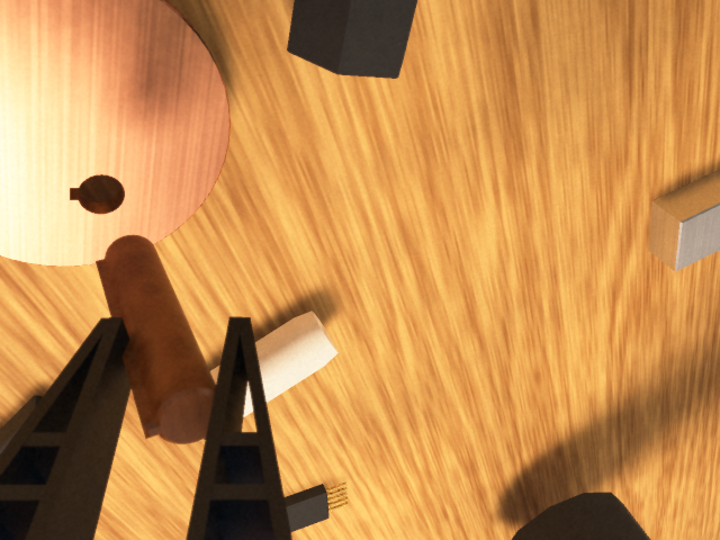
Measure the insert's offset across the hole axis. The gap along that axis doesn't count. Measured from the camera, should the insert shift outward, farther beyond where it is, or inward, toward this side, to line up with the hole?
Outward
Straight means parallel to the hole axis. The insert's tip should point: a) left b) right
b
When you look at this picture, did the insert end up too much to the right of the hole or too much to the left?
right
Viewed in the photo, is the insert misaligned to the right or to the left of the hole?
Right
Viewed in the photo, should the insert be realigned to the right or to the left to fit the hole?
Left
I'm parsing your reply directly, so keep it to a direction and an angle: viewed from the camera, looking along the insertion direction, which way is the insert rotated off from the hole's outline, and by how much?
counterclockwise 16°
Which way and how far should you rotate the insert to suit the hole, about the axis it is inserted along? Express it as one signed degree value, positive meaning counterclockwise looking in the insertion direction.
-16°
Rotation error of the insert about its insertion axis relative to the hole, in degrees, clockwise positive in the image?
-16
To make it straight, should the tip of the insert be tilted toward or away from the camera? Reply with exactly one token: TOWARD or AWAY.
TOWARD
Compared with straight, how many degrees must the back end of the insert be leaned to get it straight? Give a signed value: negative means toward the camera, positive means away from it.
+7°
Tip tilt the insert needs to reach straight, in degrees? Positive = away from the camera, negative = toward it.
-7°
